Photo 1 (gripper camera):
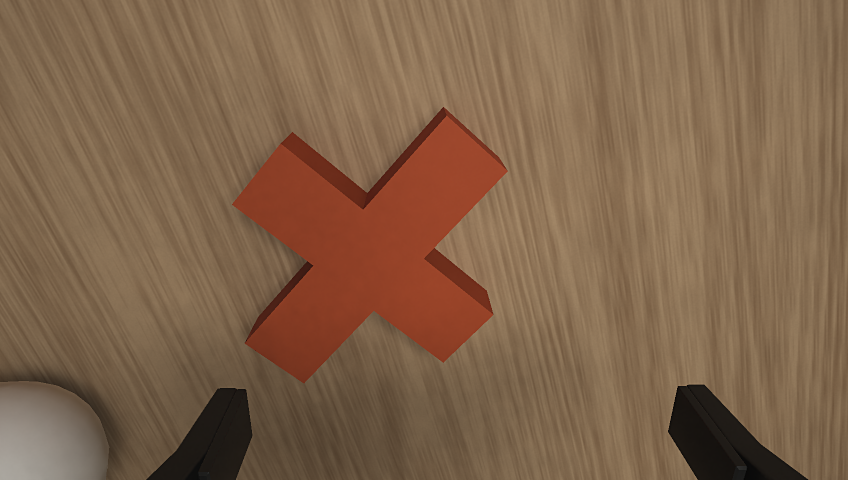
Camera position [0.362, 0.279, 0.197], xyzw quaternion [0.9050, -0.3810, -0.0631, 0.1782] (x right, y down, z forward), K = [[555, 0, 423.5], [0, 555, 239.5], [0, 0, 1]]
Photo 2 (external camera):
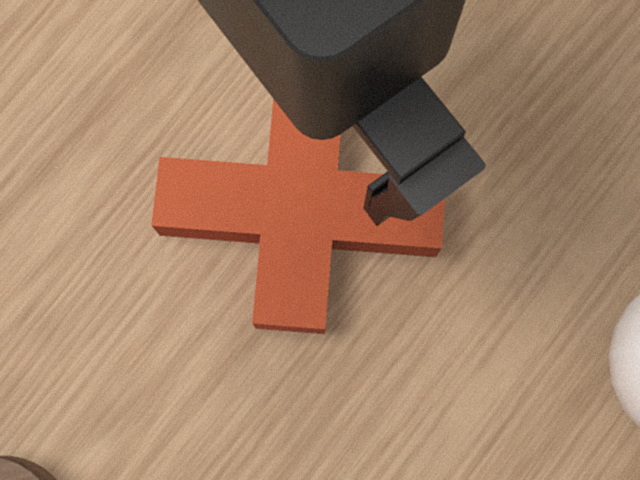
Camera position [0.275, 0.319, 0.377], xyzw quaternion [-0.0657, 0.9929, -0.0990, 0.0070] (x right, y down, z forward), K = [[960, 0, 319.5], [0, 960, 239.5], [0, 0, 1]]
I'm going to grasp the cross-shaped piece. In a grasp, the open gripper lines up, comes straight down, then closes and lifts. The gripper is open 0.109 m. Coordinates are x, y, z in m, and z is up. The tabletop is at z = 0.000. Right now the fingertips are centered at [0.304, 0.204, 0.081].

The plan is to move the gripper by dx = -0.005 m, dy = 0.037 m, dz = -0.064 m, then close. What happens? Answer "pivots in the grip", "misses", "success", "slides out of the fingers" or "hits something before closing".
success
